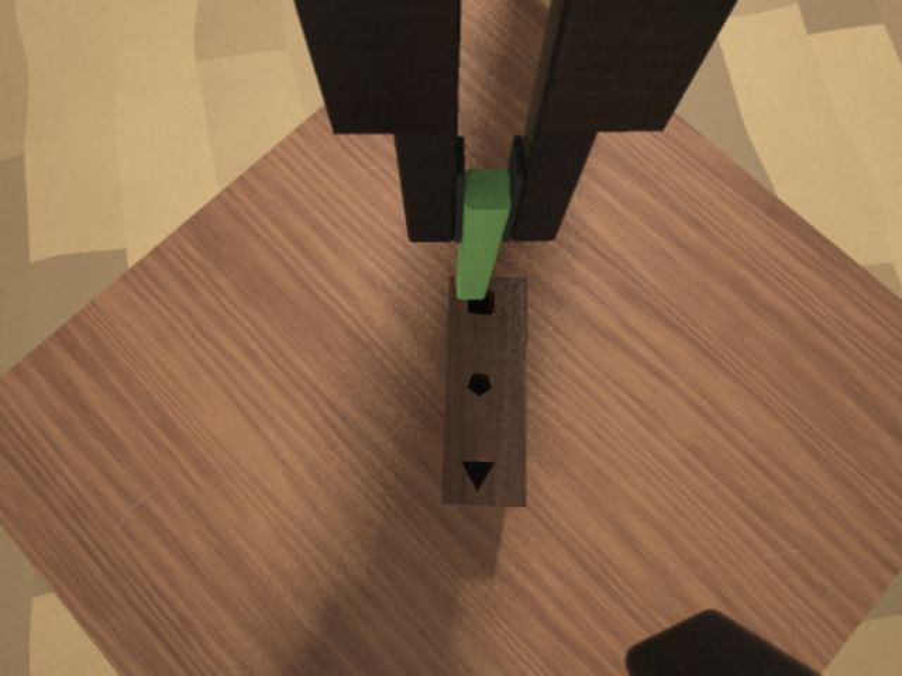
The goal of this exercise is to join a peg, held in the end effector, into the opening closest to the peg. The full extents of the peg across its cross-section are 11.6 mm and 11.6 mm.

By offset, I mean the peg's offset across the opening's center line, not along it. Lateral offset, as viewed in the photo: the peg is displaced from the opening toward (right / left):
Left
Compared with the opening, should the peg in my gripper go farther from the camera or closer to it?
It should go farther from the camera.
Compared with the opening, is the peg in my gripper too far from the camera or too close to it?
It's too close to the camera.
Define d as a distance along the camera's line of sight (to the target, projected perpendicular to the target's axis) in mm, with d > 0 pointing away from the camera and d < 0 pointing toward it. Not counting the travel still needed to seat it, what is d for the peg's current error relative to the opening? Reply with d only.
-2
